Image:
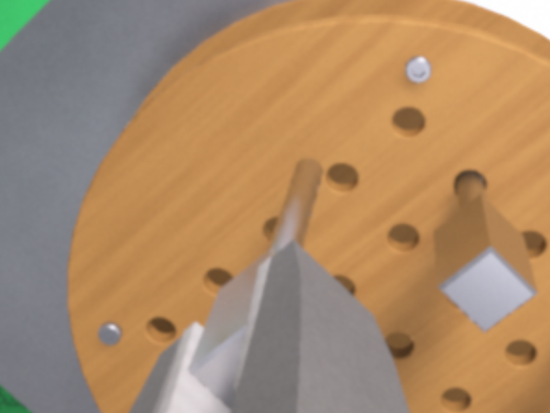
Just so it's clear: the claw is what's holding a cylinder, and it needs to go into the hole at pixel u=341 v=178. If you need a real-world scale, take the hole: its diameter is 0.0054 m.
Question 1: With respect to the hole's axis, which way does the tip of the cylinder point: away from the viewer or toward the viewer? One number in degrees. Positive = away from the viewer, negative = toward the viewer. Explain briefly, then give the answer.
Tip at (308,170)
10 mm back along its center line: (299,204)
If it were straight, that would be at (302,202)
The difference has a component of 2.4 px away from the viewer
At about 6.08 px/mm, that's 2.4 / 6.08 = 0.4 mm
Its back end leans asin(0.4 / 10) = 2° that way, so its tip points toward the viewer
=> -2

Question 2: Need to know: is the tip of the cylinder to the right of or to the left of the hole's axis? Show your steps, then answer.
Tip at (308,170), hole at (341,178)
Gap along the axis ≈ 8.3 mm
Pushed straight in, it lands at (313,147)
Its miss has a component of 32.7 px to the left
Scale that way ≈ 5.96 px/mm
Offset = 32.7 / 5.96 = 5.5 mm
=> left

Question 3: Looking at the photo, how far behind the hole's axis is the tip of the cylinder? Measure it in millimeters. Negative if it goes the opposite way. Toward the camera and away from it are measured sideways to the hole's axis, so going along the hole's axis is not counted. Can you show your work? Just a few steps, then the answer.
Tip at (308,170), hole at (341,178)
Gap along the axis ≈ 8.3 mm
Pushed straight in, it lands at (313,147)
Its miss has a component of 25.6 px toward the viewer
Scale that way ≈ 5.42 px/mm
Offset = 25.6 / 5.42 = 4.7 mm
=> -4.7

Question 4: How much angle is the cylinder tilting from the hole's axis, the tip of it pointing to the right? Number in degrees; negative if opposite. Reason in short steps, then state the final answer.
Tip at (308,170)
10 mm back along its center line: (299,204)
If it were straight, that would be at (302,202)
The difference has a component of 3.1 px to the left
At about 6.78 px/mm, that's 3.1 / 6.78 = 0.5 mm
Its back end leans asin(0.5 / 10) = 3° that way, so its tip points to the right
=> 3
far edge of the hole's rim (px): (339,192)
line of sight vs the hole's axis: 28°
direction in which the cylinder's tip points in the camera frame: [0.13, -0.29, 0.95]
